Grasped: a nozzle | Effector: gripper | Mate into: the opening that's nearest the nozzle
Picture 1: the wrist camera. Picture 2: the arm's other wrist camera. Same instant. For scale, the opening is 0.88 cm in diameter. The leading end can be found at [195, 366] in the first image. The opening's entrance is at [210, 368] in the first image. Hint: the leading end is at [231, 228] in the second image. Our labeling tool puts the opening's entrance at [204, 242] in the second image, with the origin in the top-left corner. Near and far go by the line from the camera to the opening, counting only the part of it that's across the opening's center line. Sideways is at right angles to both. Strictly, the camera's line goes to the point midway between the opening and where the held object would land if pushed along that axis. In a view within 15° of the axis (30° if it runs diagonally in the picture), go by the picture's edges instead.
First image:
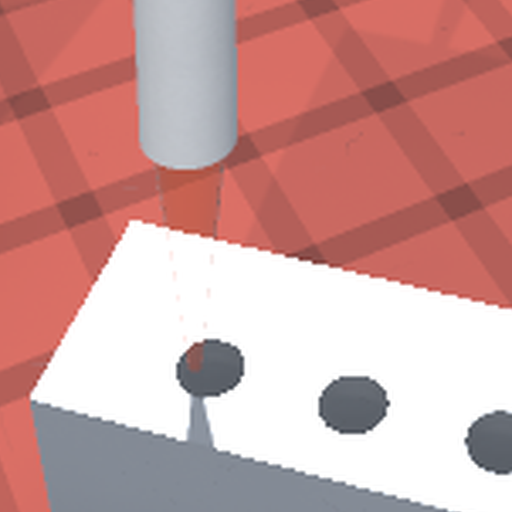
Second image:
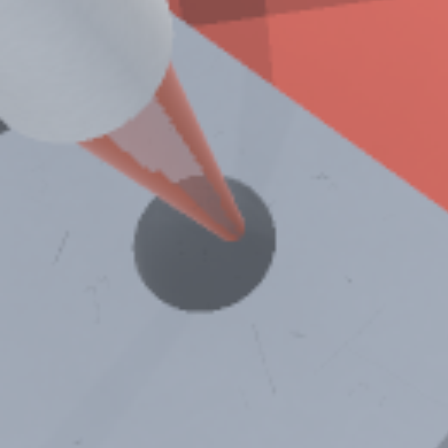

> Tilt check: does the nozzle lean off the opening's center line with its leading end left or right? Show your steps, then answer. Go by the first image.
Leading end at [195, 366]
50 mm back along its center line: [186, 42]
If it were straight, that would be at [163, 65]
The difference has a component of 25.2 px right
At about 9.37 px/mm, that's 25.2 / 9.37 = 2.7 mm
Its upper end leans asin(2.7 / 50) = 3° that way, so its leading end points left
Answer: Left
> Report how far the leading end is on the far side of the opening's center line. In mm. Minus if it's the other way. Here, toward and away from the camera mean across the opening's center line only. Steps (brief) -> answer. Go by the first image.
The first image: leading end at [195, 366], opening at [210, 368]
The second image: leading end at [231, 228], opening at [204, 242]
Let g be the gap along the axis, d the offset away from the first image's camera, and s the offset to the right in the first image
s ≈ -1.8 mm
In the first image it looks 0.5 mm out along the axis: 0.62 g + 0.79 d + 0.01 s = 0.5
In the second image it looks 0.0 mm out along the axis: 0.36 g - 0.73 d + 0.58 s = 0.0
Solving: g = 1.6 mm, d = -0.6 mm
Answer: -0.6
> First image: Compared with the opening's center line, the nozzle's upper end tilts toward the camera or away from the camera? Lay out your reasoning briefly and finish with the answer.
If it were straight, the nozzle would be seen about 38° from end-on
It's seen about 42° from end-on
Its upper end leans 42 - 38 = 4° away from the camera, so its leading end points toward the camera
Answer: Away
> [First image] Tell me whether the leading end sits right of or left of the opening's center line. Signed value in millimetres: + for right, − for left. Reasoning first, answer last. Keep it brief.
Leading end at [195, 366], opening at [210, 368]
Gap along the axis ≈ 1.6 mm
Pushed straight in, it lands at [196, 375]
Its miss has a component of 15.1 px left
Scale that way ≈ 8.22 px/mm
Offset = 15.1 / 8.22 = 1.8 mm
Answer: -1.8
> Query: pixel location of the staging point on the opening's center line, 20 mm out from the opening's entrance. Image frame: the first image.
[199, 258]
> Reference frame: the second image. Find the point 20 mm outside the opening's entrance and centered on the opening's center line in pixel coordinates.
[144, 129]
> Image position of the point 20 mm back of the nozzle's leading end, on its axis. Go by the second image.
[150, 133]
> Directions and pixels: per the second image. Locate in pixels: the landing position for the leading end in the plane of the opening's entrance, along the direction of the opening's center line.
[235, 236]
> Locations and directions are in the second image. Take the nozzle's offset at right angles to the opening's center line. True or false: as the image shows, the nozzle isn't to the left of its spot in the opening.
True
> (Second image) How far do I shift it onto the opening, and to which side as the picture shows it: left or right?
1.9 mm to the left
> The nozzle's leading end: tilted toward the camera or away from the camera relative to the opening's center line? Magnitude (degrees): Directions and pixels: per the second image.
1 degree away
